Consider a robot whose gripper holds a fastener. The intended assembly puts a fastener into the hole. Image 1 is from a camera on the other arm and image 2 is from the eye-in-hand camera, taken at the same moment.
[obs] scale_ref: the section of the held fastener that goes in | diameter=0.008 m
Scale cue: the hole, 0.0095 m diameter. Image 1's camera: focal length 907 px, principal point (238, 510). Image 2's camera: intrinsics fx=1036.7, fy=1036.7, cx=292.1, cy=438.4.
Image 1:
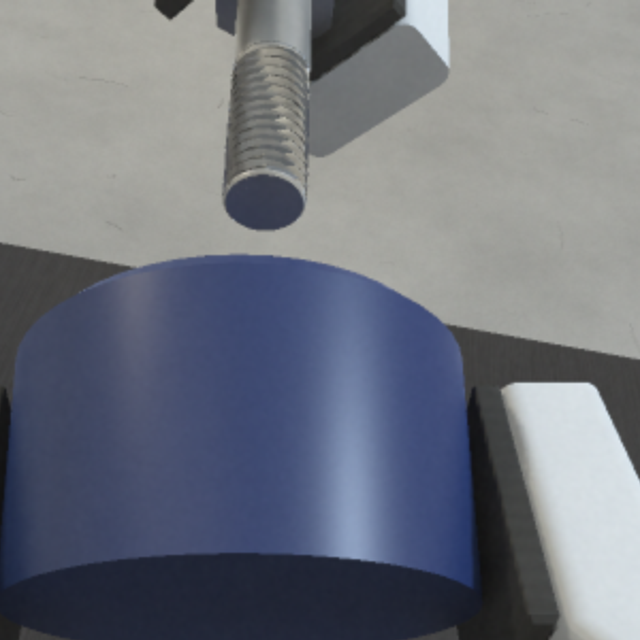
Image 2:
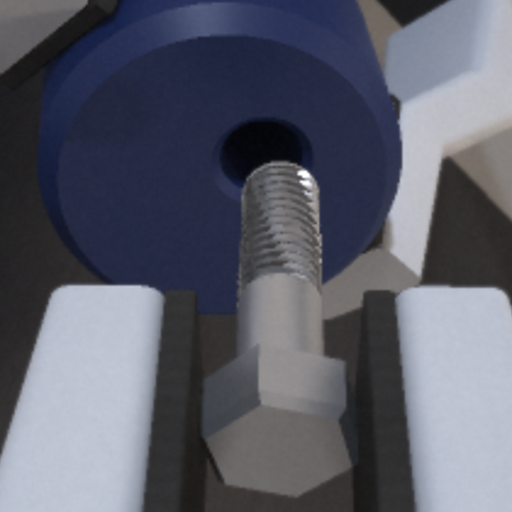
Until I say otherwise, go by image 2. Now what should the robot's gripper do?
Swing the fastener's tail end 7° right, pivoting on its tip. Shift the fastener 1 mm left and 4 mm farther from the camera. Then push it straight in.
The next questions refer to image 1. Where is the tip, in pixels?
(264, 203)
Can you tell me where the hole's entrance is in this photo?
(233, 337)
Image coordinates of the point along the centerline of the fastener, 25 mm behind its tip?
(273, 19)
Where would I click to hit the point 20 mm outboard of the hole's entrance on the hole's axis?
(234, 158)
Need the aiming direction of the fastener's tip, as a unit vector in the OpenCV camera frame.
[-0.05, 0.91, -0.41]
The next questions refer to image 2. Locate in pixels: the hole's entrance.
(262, 162)
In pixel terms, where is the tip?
(280, 191)
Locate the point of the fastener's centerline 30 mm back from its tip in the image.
(280, 416)
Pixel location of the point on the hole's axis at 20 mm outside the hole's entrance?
(282, 277)
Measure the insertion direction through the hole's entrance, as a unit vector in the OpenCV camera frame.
[-0.12, -0.75, 0.65]
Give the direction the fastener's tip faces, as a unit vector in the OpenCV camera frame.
[-0.01, -0.78, 0.63]
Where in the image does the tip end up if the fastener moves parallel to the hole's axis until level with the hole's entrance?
(268, 127)
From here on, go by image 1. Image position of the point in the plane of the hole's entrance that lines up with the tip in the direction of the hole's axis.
(265, 317)
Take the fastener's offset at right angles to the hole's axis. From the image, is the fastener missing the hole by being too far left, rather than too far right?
No
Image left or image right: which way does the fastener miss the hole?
Image right
